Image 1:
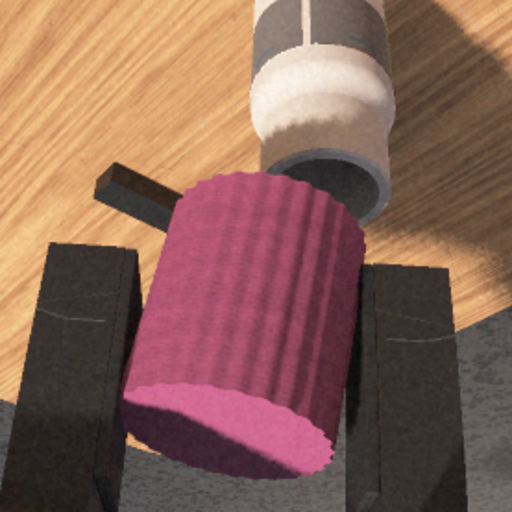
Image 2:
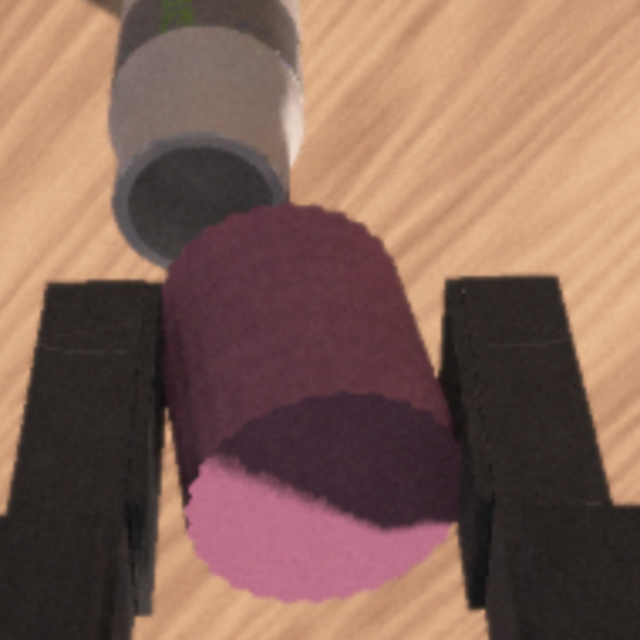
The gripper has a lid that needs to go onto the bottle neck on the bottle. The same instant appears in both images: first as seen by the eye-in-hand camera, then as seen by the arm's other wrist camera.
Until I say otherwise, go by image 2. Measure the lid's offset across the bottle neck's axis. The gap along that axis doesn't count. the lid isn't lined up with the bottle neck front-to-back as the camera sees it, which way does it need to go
forward, toward the camera
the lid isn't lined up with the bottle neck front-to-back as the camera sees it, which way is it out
back, away from the camera
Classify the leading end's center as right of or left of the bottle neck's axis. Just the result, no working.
right
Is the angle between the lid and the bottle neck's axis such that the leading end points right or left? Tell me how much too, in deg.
left, 9 degrees
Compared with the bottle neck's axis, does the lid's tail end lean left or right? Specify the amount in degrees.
right, 9 degrees
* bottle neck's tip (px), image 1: [324, 194]
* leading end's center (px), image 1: [268, 236]
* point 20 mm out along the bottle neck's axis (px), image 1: [326, 313]
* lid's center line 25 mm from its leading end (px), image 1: [229, 406]
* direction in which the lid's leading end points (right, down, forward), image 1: [0.23, -0.81, 0.53]
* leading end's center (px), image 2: [278, 305]
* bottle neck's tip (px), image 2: [201, 208]
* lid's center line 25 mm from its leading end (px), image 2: [321, 472]
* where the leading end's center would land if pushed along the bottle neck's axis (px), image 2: [277, 241]
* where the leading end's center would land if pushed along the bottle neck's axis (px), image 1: [270, 170]
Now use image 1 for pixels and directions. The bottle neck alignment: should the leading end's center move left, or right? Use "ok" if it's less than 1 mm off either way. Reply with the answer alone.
right
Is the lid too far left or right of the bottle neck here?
left
